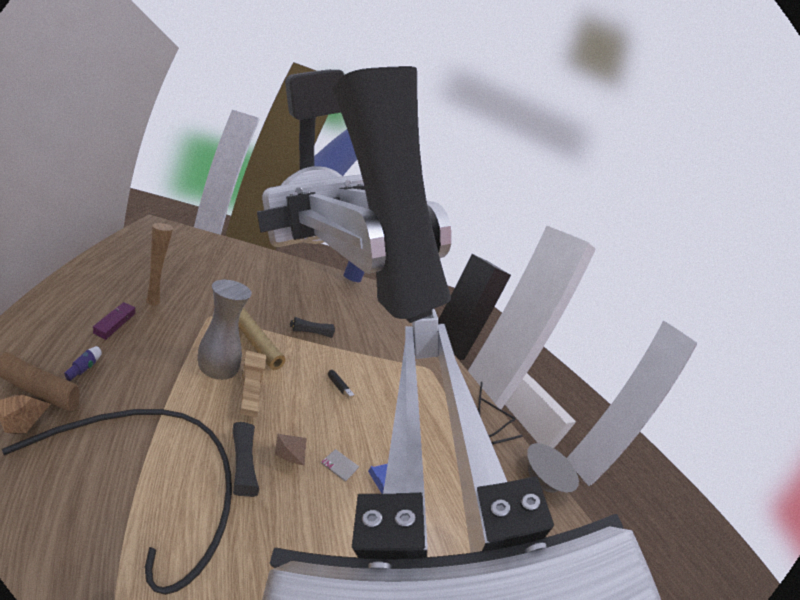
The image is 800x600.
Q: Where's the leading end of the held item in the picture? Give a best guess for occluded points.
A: (415, 313)

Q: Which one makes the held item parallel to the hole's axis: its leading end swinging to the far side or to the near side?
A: near side

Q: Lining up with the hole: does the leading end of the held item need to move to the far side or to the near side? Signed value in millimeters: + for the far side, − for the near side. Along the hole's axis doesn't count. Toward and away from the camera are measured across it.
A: 52.8

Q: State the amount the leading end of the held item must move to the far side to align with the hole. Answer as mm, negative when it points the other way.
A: 52.8

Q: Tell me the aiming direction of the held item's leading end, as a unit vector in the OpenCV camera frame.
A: [0.18, 0.87, 0.45]

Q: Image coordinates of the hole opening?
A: (424, 314)

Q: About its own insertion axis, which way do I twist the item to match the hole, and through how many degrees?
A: Clockwise, through 21 degrees.

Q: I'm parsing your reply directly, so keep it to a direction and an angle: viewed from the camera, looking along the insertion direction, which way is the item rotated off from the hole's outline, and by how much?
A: counterclockwise 21°

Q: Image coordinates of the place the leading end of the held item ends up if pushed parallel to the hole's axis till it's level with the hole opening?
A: (419, 378)

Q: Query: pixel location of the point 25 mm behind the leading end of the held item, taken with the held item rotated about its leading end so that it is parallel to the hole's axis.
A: (411, 239)

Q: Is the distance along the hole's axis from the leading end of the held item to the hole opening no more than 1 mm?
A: no

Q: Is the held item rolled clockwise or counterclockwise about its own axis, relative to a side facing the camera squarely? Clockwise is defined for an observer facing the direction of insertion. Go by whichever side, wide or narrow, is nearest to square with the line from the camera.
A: counterclockwise

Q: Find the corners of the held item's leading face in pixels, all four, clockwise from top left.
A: (399, 312), (420, 304), (432, 314), (410, 323)

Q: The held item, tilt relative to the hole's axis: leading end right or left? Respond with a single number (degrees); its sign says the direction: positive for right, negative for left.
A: 5
